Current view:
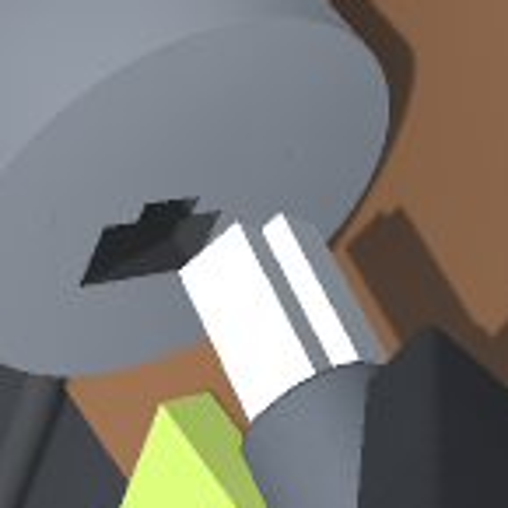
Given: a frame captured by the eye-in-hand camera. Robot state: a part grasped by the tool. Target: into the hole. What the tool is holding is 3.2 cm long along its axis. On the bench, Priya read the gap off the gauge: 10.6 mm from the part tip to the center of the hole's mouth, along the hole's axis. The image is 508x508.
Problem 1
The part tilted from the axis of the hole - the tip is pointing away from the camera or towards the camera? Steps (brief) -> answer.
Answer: If it were straight, the part would be seen about 59° from end-on
It's seen about 62° from end-on
Its tail end leans 62 - 59 = 3° away from the camera, so its tip points towards the camera
Final answer: Towards

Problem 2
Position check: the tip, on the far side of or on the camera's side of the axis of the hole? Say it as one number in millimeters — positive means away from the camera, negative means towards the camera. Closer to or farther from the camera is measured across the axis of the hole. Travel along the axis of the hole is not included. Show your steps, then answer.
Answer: Tip at (249, 257), hole at (151, 248)
Gap along the axis ≈ 10.6 mm
Pushed straight in, it lands at (188, 171)
Its miss has a component of 42.4 px towards the camera
Scale that way ≈ 6.43 px/mm
Offset = 42.4 / 6.43 = 6.6 mm
Final answer: -6.6

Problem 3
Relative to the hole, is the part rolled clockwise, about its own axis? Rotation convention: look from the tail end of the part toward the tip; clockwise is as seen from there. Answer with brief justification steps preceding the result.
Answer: Across its tip, its midline runs from (211, 289) to (287, 224)
Matched to the hole, that would run from (227, 289) to (271, 223)
So it's rolled about 24° clockwise
Final answer: Yes

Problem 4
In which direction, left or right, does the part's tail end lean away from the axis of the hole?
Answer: Left
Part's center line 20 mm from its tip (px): (355, 464)
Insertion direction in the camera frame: [-0.56, -0.63, 0.53]
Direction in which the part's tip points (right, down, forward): [-0.46, -0.73, 0.51]
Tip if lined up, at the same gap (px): (209, 334)
